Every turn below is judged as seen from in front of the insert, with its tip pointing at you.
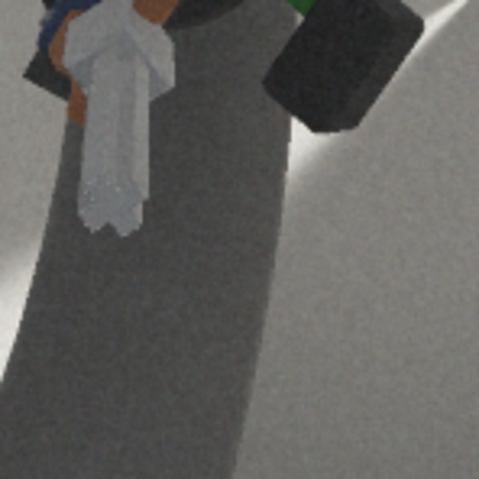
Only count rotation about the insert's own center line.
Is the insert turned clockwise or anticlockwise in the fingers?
clockwise
